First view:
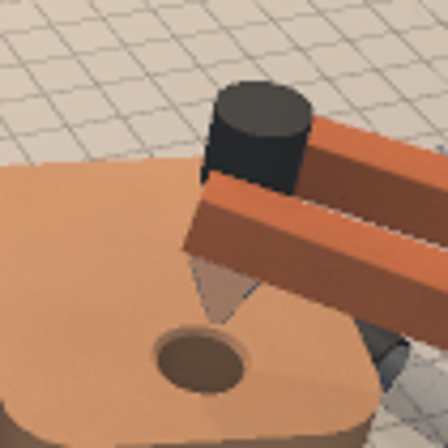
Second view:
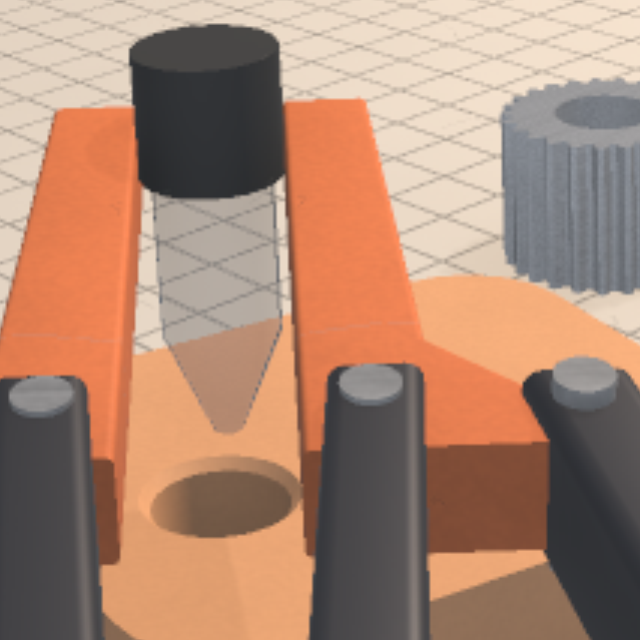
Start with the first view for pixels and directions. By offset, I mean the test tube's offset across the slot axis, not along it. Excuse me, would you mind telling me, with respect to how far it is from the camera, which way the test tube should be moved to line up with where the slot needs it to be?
Nearer the camera
